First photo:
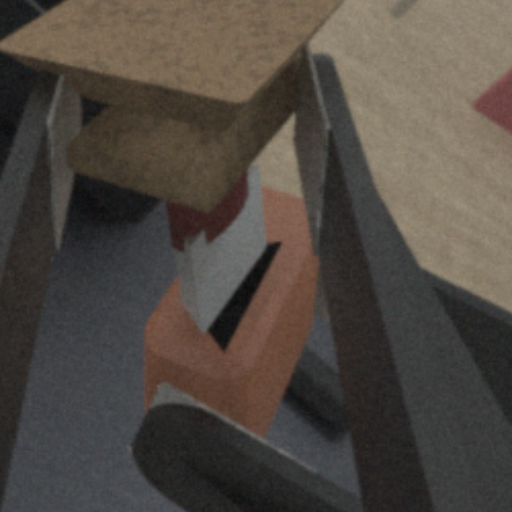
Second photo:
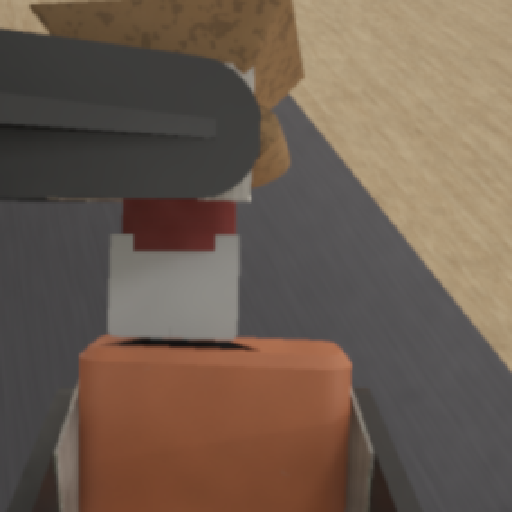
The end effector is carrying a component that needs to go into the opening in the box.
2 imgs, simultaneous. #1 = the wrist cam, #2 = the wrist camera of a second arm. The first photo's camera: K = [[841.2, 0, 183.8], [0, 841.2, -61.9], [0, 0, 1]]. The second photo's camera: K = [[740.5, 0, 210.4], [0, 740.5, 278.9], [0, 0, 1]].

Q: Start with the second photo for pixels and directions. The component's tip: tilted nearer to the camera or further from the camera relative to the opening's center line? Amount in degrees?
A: nearer, 8°

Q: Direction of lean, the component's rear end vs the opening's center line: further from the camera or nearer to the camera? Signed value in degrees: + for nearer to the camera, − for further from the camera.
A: -8

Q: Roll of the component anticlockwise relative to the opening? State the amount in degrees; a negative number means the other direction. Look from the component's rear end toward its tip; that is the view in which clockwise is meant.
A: -6

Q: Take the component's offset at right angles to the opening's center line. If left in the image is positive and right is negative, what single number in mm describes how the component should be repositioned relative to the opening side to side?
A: -1.4 mm

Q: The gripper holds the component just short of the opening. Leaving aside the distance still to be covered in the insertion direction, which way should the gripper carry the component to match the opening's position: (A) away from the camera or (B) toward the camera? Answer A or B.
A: B

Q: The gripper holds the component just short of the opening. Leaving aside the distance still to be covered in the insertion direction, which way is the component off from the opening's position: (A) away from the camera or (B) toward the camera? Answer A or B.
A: A
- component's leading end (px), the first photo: (220, 283)
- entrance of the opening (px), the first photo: (231, 284)
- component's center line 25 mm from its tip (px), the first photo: (206, 166)
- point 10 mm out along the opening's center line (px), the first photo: (233, 240)
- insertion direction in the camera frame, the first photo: [-0.01, 0.92, 0.39]
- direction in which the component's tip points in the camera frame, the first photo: [0.11, 0.93, 0.34]
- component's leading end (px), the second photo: (175, 337)
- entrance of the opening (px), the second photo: (183, 343)
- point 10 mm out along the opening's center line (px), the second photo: (184, 288)
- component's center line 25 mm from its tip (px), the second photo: (178, 202)
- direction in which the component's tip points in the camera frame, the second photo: [-0.02, 1.00, -0.05]
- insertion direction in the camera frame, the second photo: [-0.02, 1.00, 0.08]
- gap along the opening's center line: 0.7 mm
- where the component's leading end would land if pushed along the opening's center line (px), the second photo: (175, 341)
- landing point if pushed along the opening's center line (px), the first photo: (220, 286)

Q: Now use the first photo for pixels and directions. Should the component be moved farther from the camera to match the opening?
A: Yes

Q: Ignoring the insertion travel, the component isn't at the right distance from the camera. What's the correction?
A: Move it farther from the camera.
